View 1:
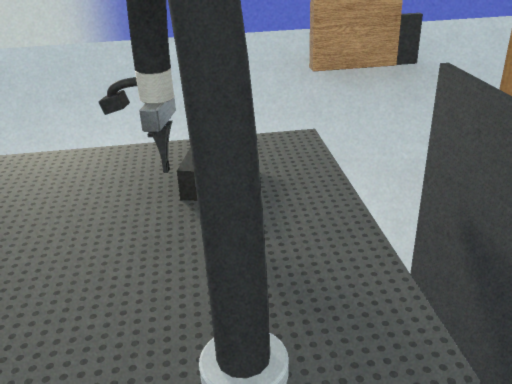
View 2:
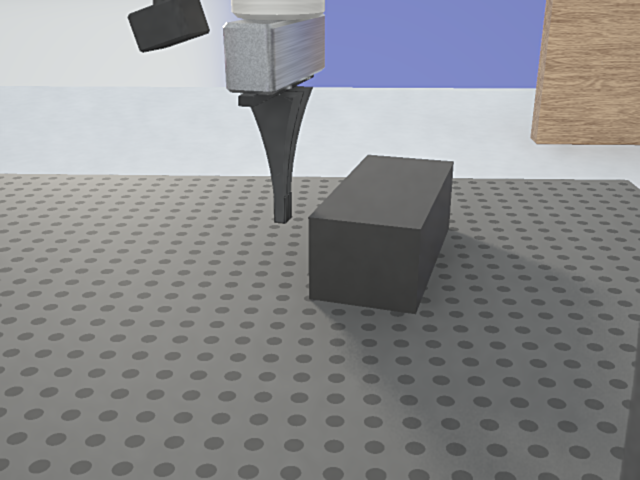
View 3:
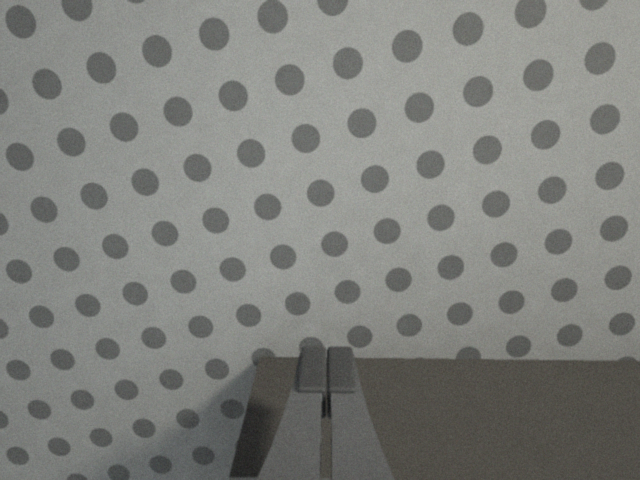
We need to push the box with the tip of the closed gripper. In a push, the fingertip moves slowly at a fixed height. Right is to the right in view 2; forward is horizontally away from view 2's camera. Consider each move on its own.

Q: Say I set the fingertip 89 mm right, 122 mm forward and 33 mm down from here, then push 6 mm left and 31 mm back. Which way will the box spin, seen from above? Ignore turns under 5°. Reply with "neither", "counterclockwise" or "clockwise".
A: neither

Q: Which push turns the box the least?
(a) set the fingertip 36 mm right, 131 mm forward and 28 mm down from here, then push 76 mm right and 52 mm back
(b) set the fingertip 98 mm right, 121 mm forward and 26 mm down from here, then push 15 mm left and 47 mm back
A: (b)

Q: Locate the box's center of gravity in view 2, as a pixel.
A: (388, 223)

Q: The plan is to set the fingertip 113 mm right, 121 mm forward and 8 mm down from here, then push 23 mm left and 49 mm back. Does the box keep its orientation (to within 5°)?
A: Yes

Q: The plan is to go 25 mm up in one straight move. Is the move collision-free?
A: Yes.

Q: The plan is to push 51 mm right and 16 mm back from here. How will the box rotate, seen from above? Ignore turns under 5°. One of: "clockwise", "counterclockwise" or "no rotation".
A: counterclockwise

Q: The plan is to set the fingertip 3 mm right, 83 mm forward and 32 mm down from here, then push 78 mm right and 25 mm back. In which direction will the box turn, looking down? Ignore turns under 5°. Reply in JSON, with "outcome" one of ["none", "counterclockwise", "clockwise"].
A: {"outcome": "clockwise"}

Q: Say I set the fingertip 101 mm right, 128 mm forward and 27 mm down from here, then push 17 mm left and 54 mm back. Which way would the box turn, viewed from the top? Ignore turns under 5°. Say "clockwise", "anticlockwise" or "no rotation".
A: no rotation

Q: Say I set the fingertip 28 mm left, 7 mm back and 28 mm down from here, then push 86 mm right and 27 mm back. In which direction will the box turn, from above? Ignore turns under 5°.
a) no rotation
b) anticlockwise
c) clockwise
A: b

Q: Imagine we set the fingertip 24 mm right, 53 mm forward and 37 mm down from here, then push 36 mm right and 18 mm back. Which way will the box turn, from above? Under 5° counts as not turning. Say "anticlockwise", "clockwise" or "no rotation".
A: no rotation

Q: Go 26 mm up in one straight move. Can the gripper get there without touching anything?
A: Yes.

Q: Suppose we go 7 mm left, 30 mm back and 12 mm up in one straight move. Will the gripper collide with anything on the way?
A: No
